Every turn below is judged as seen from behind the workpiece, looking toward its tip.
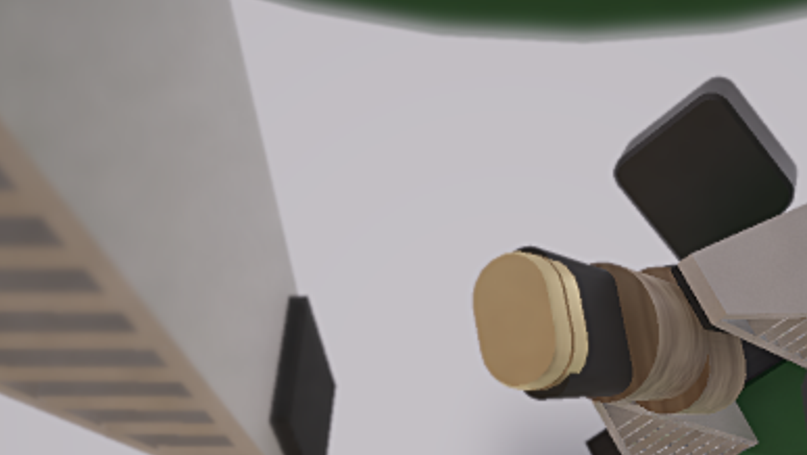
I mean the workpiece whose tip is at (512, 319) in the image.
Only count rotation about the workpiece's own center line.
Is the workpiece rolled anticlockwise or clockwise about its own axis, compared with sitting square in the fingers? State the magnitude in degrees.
19° anticlockwise

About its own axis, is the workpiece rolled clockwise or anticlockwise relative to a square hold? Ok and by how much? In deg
19° anticlockwise
